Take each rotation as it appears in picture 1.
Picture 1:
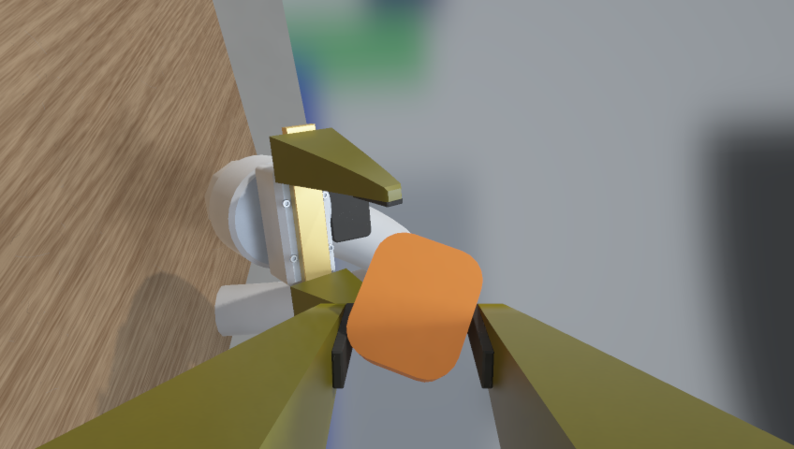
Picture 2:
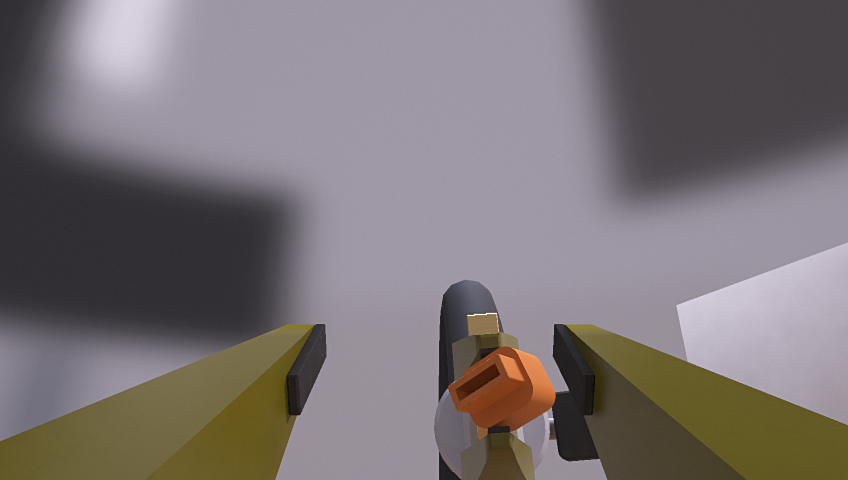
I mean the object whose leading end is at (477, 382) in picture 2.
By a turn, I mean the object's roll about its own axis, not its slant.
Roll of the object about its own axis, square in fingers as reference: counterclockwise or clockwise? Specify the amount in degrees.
clockwise, 20 deg
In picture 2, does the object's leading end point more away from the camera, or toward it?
toward
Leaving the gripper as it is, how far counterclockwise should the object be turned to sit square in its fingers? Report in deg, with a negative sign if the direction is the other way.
20
